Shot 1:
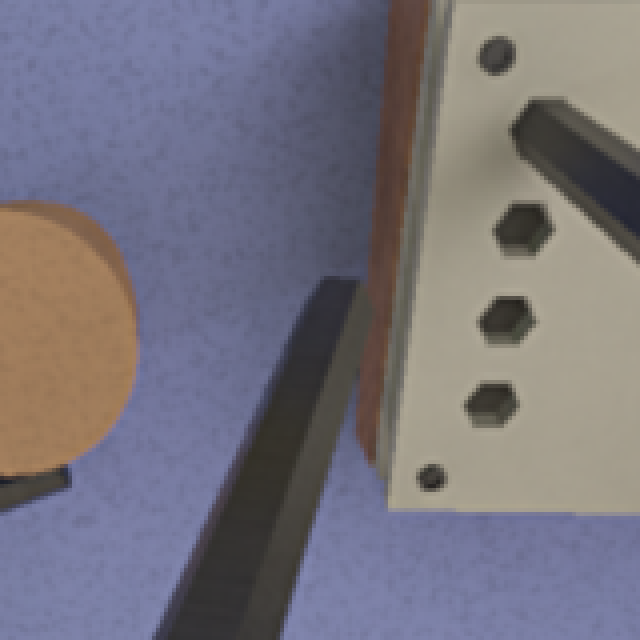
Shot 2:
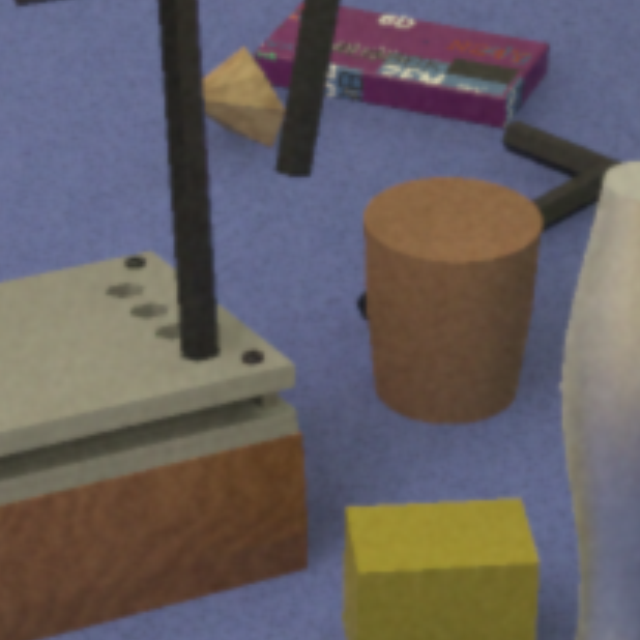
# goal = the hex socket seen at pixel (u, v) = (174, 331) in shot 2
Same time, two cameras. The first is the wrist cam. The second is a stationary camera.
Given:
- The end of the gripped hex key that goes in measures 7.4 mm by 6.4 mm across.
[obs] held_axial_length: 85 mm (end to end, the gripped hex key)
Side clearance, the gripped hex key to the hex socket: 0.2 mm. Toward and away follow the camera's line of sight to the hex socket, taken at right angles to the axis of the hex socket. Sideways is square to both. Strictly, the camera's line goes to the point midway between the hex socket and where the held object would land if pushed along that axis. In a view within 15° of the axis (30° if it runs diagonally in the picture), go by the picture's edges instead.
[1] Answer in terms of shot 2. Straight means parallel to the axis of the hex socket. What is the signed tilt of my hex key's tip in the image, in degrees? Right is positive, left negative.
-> -12°

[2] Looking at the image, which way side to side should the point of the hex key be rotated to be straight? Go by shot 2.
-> Right

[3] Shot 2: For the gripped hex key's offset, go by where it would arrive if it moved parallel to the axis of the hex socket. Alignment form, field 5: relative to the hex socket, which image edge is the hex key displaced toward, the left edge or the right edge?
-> Right edge

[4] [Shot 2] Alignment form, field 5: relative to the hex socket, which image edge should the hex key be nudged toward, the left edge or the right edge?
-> Left edge

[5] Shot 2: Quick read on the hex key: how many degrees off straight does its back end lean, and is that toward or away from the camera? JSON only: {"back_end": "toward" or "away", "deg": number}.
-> {"back_end": "away", "deg": 6}

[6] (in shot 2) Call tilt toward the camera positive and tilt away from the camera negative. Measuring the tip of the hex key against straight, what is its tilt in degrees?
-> +6°

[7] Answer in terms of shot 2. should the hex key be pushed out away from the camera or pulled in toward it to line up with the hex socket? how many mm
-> pulled in toward the camera, 10.2 mm
